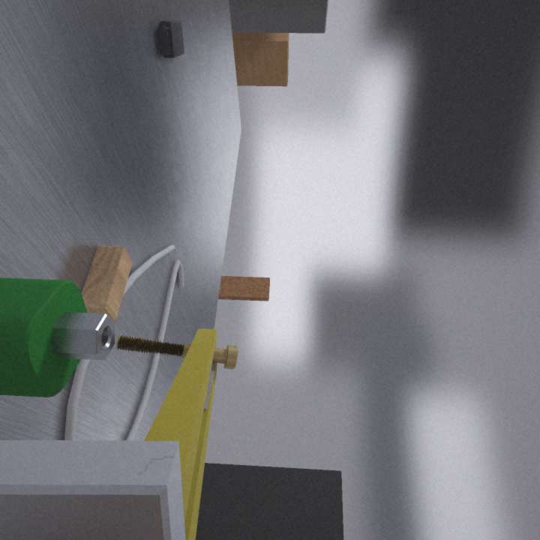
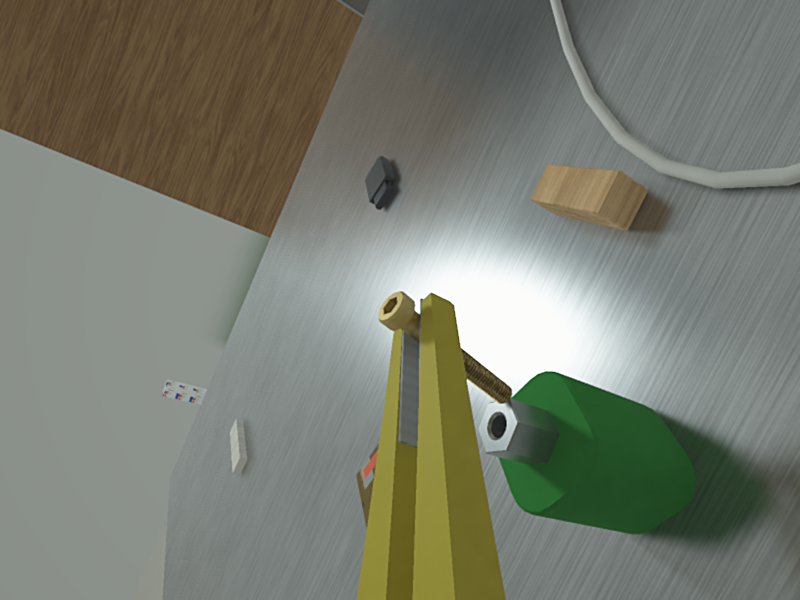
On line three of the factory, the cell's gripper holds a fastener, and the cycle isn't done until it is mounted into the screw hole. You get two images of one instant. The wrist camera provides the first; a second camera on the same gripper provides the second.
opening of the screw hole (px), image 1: (106,337)
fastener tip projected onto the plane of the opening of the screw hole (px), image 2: (506,395)
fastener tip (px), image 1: (118,341)
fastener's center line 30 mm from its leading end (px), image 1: (212,354)
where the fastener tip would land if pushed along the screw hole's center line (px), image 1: (116,341)
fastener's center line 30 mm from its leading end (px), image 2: (416,326)
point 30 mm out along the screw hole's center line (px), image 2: (387,394)
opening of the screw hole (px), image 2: (496,425)
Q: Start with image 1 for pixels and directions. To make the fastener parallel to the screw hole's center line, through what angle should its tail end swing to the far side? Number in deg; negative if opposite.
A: -14.5
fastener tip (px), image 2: (504,395)
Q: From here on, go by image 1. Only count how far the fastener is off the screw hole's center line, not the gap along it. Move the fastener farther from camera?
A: No
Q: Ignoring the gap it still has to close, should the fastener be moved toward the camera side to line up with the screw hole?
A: Yes
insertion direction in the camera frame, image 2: [0.83, 0.33, 0.44]
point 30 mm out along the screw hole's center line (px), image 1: (206,341)
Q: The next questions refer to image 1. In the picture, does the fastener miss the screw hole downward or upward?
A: It misses downward in the picture.
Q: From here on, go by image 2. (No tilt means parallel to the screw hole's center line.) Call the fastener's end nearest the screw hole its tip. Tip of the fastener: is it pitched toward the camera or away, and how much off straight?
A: Away, 4.3°
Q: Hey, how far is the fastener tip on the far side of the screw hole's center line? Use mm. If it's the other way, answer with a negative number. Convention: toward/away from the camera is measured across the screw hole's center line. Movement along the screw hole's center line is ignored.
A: -0.7
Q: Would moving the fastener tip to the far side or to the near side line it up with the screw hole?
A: far side
